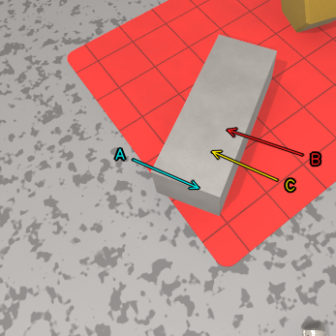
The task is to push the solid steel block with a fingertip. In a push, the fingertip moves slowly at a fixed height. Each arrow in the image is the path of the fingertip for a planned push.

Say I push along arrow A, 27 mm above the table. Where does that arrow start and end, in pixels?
From [133, 159] to [198, 187]

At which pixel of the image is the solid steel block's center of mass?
[219, 119]

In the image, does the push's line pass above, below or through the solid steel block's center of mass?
Below it

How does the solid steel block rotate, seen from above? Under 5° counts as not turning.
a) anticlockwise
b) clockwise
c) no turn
a
